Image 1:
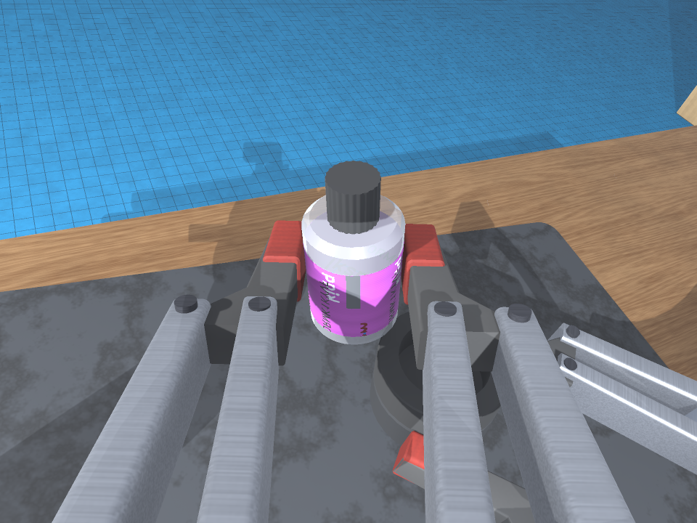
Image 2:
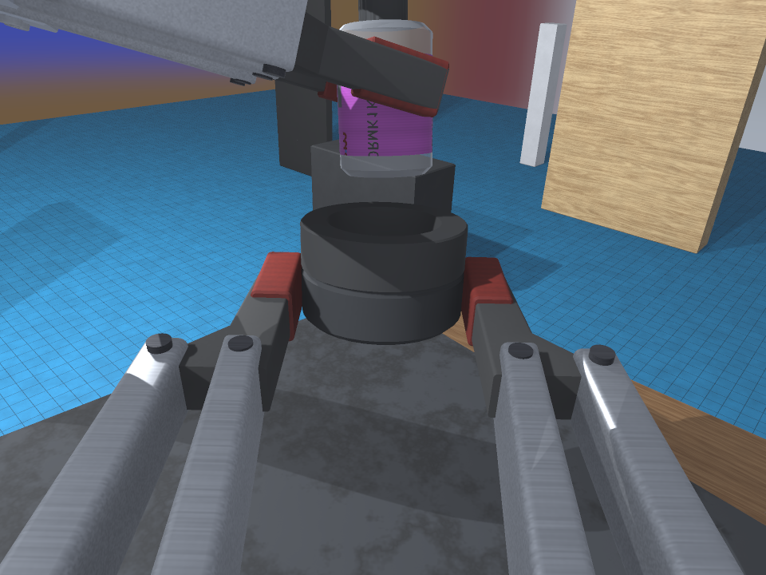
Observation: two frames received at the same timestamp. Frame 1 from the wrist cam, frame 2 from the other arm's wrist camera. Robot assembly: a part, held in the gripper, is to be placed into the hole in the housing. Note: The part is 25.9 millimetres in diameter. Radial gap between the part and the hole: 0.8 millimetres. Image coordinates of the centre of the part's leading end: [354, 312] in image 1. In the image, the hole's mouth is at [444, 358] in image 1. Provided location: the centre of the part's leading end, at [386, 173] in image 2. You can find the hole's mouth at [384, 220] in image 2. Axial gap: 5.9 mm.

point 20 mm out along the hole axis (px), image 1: [459, 316]
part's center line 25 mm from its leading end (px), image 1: [353, 254]
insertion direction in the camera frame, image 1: [-0.07, 0.70, 0.71]
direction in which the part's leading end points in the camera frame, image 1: [0.01, 0.69, 0.72]
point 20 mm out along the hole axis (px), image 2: [386, 134]
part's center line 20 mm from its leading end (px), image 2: [385, 99]
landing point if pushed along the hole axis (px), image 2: [385, 194]
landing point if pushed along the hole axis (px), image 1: [352, 324]

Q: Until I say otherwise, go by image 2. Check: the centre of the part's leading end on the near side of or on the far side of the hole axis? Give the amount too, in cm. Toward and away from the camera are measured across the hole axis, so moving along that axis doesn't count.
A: 2.94 cm to the far side

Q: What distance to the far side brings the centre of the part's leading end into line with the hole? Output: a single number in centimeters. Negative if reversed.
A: -2.94

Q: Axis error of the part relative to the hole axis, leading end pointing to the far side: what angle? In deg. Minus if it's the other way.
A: -4.3

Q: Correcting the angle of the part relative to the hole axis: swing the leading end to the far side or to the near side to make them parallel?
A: far side

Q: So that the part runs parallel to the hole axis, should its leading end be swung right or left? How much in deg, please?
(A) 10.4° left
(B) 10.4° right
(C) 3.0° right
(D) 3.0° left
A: D

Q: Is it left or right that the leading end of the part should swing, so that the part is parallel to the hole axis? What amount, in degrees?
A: 3.0° left

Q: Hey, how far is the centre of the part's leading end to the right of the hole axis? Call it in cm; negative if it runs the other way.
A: 0.02

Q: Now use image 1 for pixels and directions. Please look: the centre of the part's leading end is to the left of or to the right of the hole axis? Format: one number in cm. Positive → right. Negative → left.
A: -2.92

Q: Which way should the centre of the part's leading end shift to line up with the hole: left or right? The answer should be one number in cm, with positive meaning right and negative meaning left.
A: 2.92
